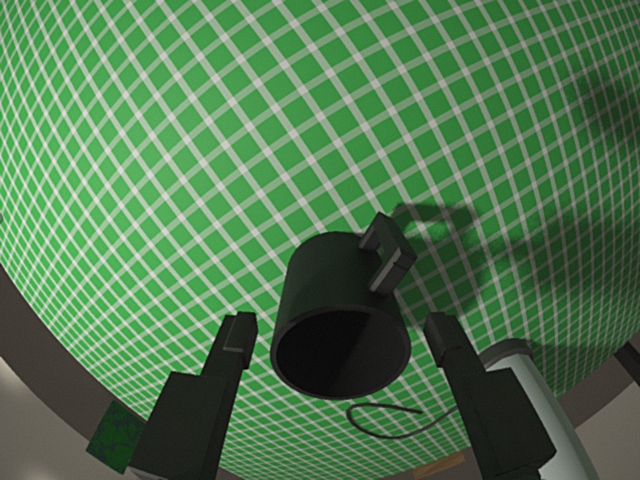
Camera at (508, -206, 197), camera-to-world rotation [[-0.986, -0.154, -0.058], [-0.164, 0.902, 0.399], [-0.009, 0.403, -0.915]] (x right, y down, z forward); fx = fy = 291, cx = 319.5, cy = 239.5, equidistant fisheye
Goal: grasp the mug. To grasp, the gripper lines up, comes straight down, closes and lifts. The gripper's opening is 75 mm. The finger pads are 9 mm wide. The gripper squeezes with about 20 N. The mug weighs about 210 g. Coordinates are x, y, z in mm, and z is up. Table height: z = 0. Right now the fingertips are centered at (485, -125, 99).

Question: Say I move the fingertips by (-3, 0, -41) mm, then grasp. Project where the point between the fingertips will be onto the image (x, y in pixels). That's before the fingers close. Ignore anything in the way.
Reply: (343, 276)

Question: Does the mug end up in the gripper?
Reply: Yes

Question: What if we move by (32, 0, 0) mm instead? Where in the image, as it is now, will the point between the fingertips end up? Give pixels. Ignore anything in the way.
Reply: (269, 314)

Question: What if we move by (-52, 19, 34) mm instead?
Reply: (451, 413)
